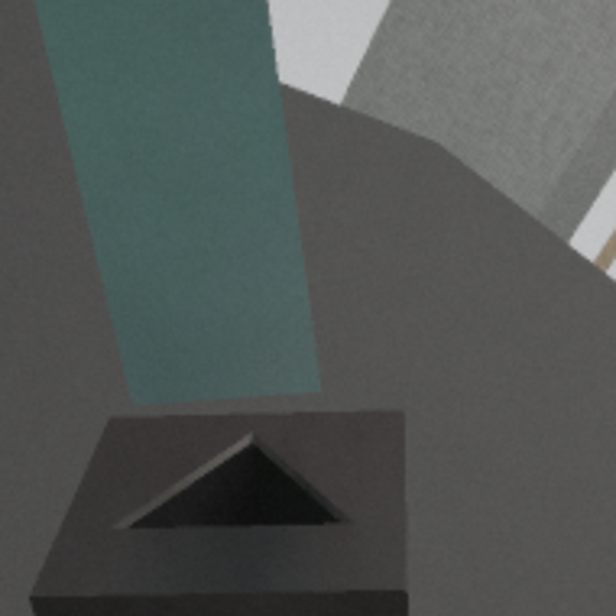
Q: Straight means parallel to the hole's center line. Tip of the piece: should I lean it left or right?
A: Left.

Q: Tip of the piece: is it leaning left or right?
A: Right.

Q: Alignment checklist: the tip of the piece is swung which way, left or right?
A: right

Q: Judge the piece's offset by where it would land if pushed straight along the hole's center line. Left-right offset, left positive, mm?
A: -1.2 mm

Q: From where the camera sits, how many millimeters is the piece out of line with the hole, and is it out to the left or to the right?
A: 1.2 mm, to the right

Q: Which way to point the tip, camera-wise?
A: Away from the camera.

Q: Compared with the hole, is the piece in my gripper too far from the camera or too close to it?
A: It's too far from the camera.

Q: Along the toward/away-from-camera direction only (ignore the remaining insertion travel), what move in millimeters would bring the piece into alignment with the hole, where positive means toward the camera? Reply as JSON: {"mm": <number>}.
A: {"mm": 8.7}
